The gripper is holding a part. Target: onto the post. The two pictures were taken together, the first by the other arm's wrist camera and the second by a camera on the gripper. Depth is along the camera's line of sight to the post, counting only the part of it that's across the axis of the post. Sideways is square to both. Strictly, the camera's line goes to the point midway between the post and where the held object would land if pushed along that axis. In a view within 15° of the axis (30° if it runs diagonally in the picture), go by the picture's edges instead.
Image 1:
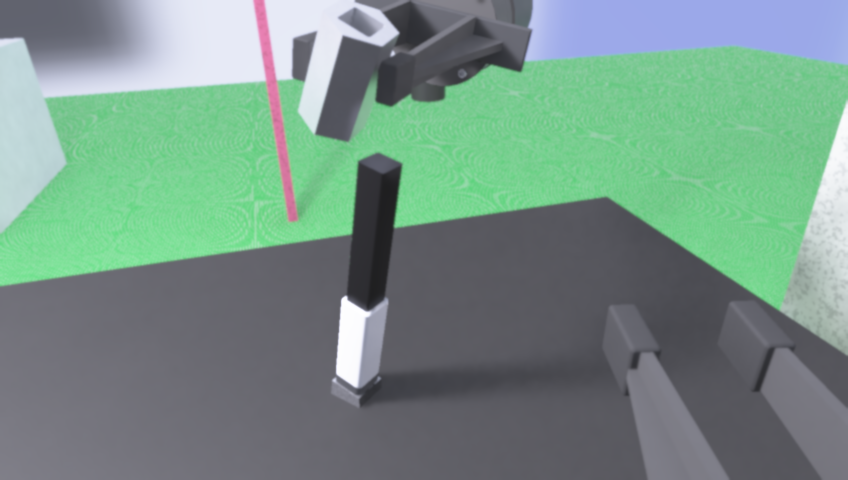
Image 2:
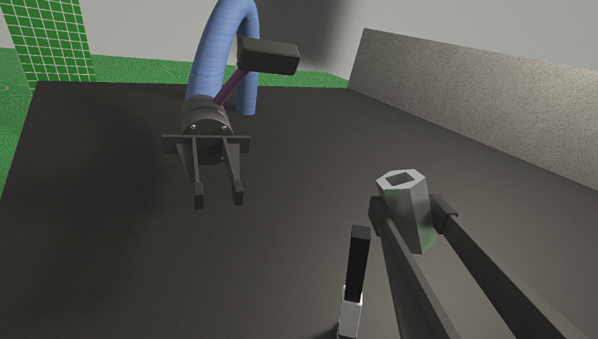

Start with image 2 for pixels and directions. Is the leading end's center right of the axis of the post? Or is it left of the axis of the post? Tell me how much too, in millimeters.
31.8 mm right

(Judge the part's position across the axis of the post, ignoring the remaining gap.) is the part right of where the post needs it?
yes

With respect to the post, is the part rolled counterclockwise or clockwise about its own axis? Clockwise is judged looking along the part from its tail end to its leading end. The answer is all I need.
Counterclockwise

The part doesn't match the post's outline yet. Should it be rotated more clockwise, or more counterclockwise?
It should be rotated more clockwise.

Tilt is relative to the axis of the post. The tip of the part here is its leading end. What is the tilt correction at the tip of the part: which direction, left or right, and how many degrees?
Left, 19°

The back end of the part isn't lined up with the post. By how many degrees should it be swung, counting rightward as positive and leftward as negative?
+19°
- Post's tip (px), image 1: [380, 162]
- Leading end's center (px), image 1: [332, 119]
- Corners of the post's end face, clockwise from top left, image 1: [356, 161], [378, 151], [403, 163], [383, 173]
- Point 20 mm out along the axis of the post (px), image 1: [385, 112]
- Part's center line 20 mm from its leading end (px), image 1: [344, 79]
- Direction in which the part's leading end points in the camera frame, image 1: [-0.37, 0.61, 0.70]
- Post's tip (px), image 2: [361, 231]
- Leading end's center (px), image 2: [412, 240]
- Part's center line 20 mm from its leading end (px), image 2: [406, 214]
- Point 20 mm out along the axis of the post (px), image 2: [364, 208]
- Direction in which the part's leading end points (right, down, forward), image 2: [0.31, 0.90, 0.30]
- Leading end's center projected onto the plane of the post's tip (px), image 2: [410, 245]
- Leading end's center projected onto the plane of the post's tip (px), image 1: [331, 130]

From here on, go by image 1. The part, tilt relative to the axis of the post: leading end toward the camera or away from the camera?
Away
